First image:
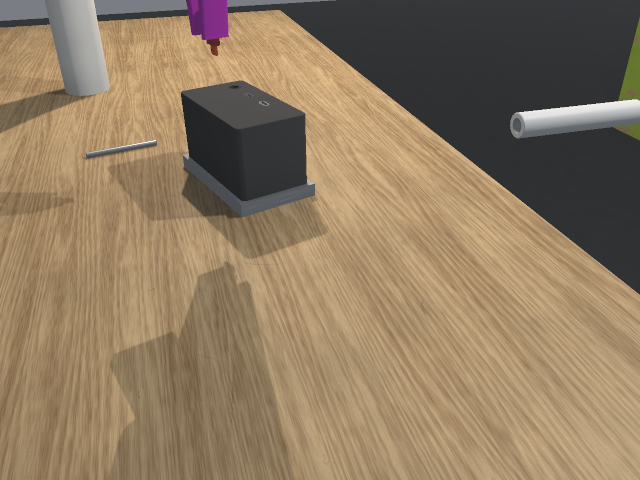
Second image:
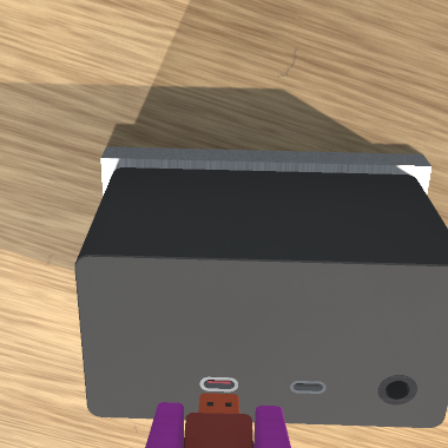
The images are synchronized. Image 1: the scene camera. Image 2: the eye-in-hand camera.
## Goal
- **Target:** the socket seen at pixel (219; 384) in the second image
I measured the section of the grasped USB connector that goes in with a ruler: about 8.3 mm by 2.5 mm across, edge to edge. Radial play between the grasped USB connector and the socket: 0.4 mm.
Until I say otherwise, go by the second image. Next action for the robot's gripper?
Tilt the grasped USB connector's tail end 2° further from the camera, pivoting on its leading end. Shift the grasped USB connector 36 mm further from the camera. Then slide it straight in.
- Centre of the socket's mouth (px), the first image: (264, 103)
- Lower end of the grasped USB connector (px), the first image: (214, 54)
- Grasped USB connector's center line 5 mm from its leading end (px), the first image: (213, 47)
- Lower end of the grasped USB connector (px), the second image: (219, 397)
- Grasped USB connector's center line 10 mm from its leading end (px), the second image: (218, 434)
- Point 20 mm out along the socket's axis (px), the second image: (217, 439)
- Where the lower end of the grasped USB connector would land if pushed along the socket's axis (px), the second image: (222, 279)
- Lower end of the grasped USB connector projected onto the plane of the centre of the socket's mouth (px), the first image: (220, 112)
